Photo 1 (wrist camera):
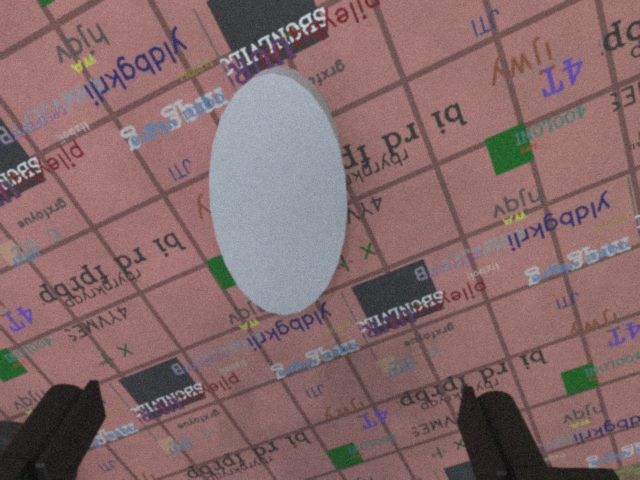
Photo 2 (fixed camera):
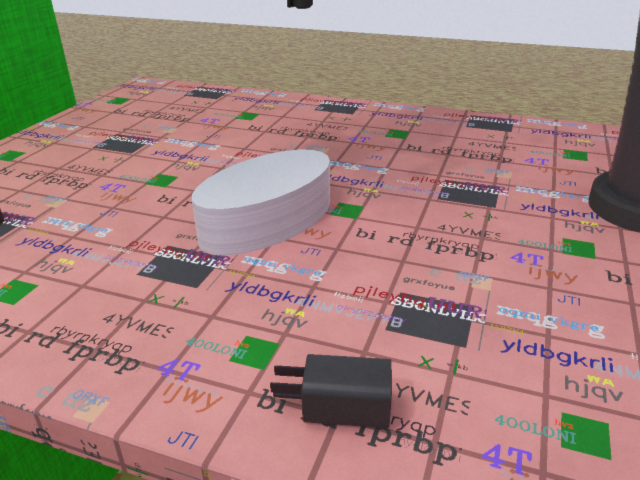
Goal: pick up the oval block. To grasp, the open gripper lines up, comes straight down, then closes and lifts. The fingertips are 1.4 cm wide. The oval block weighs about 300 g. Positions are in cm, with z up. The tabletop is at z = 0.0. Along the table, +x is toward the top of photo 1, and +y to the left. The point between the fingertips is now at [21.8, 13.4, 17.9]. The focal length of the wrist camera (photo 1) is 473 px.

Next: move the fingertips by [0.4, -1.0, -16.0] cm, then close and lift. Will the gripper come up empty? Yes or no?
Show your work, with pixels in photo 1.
Open fingertips: [235, 195] and [406, 198]
Their height above the table: 1.8 cm
Way in: a finger hits the oval block at [210, 205].
Answer: Yes
